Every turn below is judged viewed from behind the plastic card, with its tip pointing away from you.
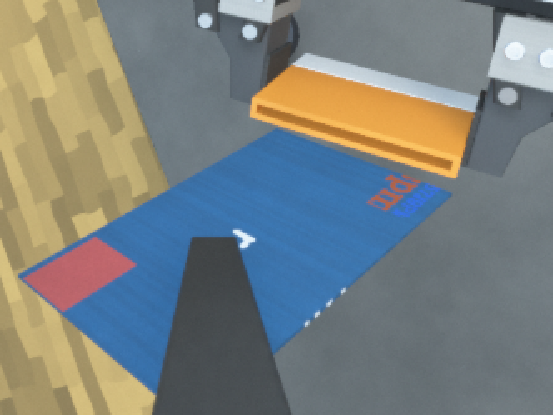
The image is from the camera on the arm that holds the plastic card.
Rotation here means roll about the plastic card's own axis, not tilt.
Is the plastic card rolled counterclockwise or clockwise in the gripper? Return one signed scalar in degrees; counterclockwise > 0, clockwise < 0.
-2
